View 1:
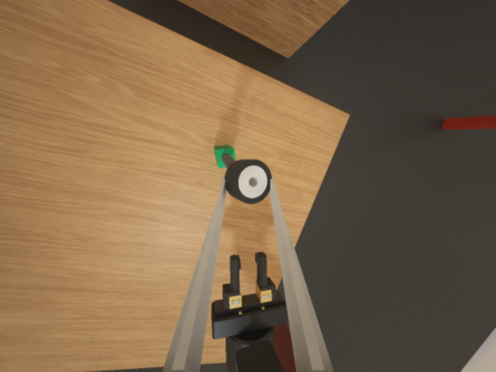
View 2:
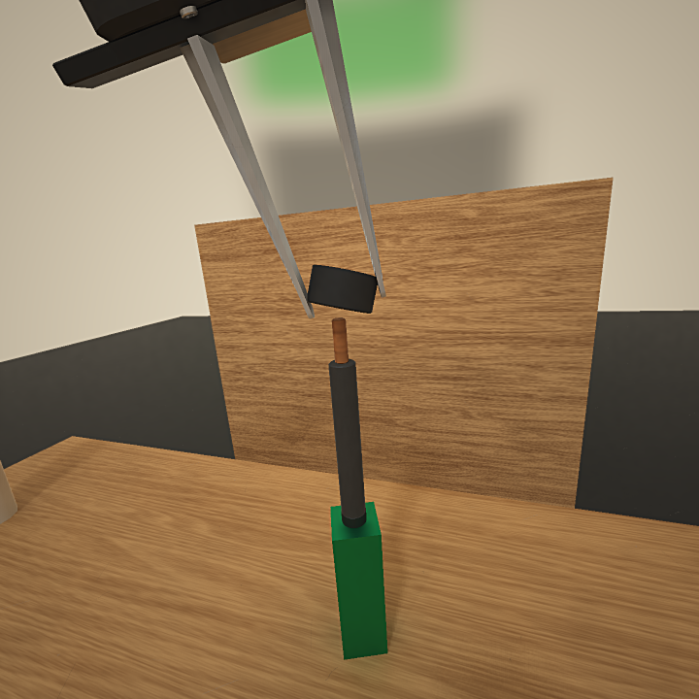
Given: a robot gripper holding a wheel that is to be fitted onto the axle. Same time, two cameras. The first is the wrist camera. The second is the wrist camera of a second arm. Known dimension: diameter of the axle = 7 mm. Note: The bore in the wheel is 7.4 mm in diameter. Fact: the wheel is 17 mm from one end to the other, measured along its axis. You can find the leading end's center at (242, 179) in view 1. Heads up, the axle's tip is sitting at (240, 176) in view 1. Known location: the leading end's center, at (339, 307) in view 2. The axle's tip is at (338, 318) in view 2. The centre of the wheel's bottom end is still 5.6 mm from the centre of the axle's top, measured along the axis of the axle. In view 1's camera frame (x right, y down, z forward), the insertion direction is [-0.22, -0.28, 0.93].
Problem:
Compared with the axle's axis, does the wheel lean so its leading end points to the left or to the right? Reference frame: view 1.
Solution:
Left

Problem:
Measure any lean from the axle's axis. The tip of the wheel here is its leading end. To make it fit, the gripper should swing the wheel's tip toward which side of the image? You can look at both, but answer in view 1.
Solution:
Right

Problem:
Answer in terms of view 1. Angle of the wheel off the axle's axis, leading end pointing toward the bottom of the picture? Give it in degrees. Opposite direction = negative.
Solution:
8

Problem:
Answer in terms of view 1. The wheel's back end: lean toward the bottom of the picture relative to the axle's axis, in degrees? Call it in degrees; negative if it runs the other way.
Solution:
-8

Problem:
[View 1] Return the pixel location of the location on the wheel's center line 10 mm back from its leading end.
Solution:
(248, 180)

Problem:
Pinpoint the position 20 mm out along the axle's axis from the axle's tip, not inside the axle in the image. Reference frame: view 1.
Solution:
(245, 183)

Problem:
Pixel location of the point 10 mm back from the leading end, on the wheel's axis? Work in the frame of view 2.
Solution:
(342, 287)

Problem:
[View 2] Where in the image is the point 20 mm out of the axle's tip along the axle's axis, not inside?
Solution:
(335, 277)

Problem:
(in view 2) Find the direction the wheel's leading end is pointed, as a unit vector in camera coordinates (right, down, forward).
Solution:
[-0.19, 0.97, 0.13]

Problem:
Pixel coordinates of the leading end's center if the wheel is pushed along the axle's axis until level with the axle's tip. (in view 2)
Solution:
(340, 318)

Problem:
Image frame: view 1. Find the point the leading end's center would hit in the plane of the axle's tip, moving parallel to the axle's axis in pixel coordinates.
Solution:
(241, 178)
